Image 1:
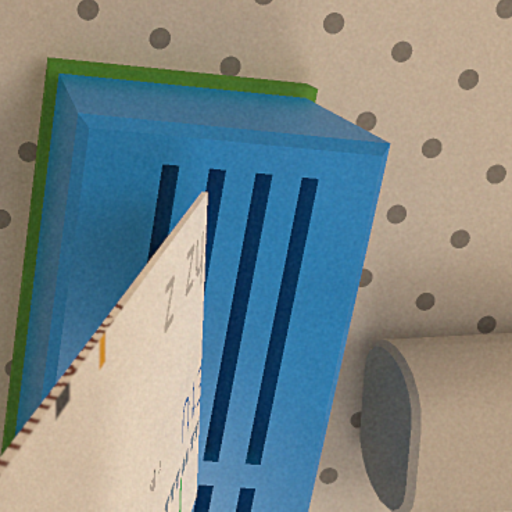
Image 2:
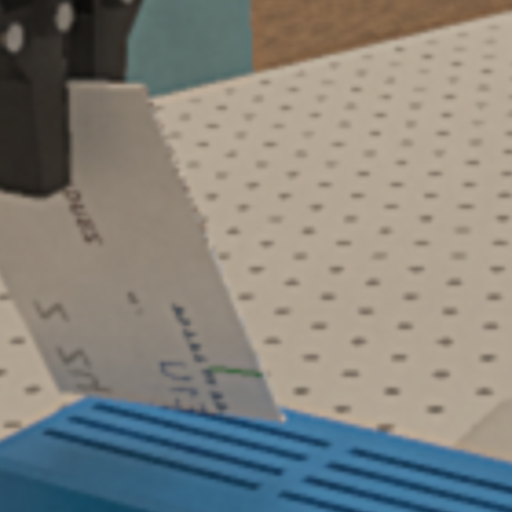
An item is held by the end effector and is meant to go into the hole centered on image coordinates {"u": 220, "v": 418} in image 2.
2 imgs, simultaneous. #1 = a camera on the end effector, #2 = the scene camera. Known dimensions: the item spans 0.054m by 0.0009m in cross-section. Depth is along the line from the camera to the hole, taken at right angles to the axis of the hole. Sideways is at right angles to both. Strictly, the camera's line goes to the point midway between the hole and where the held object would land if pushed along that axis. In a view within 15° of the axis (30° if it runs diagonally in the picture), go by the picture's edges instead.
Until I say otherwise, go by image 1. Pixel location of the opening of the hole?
(280, 327)
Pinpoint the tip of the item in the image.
(199, 348)
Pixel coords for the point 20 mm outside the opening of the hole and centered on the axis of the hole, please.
(326, 391)
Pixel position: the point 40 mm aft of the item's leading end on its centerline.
(133, 493)
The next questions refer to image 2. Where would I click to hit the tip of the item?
(169, 405)
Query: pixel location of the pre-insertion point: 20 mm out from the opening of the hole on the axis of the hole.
(215, 329)
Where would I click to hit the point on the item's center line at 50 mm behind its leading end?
(85, 226)
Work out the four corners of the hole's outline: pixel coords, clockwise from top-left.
(113, 395), (122, 390), (333, 442), (325, 447)
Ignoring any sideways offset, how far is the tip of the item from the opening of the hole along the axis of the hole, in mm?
9 mm
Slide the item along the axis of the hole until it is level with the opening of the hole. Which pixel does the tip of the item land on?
(172, 446)
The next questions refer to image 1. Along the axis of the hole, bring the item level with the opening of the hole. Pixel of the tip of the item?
(186, 322)
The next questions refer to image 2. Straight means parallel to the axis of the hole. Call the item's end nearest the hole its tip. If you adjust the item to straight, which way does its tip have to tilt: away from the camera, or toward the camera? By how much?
Toward the camera, 21 degrees
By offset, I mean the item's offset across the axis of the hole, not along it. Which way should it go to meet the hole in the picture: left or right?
Right
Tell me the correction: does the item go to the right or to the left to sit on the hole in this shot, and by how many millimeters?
To the right, 10 millimeters
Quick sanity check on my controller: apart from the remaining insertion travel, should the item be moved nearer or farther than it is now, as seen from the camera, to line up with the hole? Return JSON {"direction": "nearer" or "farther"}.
{"direction": "farther"}
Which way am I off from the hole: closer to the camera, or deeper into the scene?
Closer to the camera.
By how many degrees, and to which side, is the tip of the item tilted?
15° to the right
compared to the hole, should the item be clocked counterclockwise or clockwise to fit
clockwise
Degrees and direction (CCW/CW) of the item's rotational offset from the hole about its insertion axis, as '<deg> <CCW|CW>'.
7 CCW
